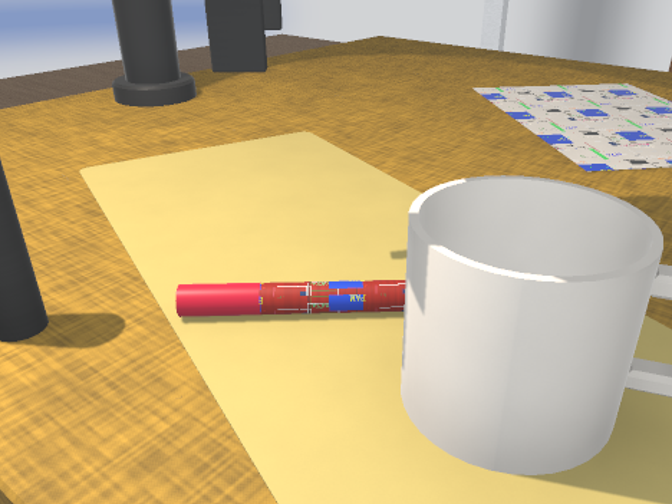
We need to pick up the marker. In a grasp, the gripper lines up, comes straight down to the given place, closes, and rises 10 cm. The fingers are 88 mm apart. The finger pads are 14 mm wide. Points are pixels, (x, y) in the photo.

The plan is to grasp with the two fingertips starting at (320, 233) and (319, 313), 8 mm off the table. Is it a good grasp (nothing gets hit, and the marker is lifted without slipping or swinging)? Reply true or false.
true
